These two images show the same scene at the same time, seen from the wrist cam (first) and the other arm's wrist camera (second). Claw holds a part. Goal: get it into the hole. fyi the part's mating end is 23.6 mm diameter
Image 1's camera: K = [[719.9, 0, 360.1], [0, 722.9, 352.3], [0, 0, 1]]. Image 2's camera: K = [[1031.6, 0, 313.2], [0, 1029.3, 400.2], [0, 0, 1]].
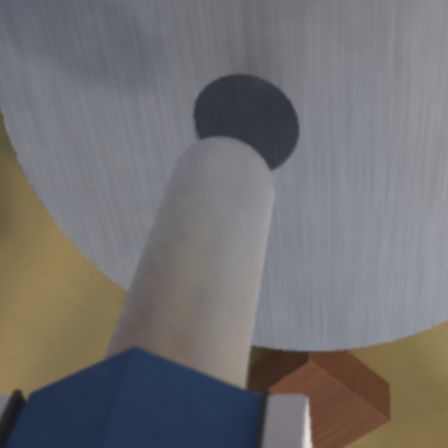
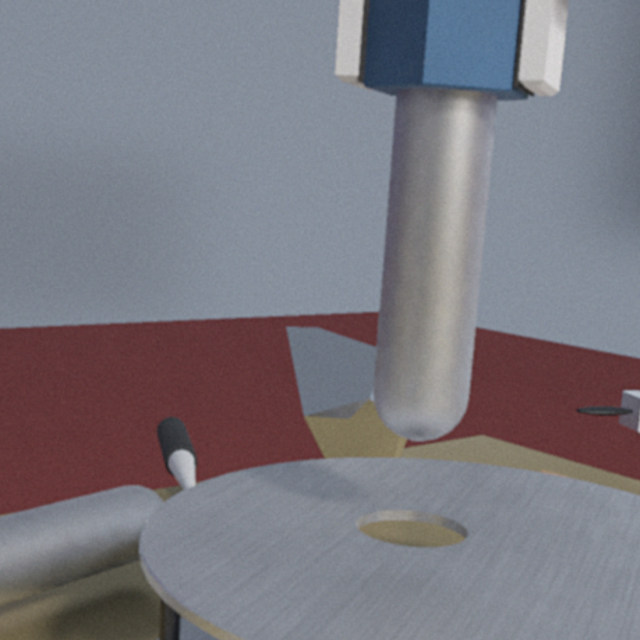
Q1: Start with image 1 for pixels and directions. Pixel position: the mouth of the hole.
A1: (245,126)
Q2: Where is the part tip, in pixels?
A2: (228,164)
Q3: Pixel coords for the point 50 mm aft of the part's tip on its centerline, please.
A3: (194,298)
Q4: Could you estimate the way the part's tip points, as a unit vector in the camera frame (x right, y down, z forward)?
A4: [0.00, -0.70, 0.72]
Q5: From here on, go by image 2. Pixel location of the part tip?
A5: (416,438)
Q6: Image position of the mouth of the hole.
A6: (412,527)
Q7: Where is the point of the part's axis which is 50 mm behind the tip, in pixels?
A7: (434,237)
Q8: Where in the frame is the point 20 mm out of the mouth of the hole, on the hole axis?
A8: (418,451)
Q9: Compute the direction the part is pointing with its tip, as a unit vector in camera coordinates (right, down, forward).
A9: [-0.06, 0.98, 0.21]
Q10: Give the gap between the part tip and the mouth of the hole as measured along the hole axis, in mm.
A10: 22.8 mm
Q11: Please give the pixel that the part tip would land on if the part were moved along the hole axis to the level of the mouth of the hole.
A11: (409,524)
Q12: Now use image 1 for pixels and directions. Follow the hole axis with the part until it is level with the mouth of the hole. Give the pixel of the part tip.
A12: (240,120)
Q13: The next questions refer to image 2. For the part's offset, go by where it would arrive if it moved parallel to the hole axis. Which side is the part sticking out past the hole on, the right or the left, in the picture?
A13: left
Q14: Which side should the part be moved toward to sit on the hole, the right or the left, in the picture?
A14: right
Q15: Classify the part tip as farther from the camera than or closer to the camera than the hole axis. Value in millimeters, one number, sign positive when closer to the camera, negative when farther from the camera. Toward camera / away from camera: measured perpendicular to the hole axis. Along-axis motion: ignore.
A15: -2.1
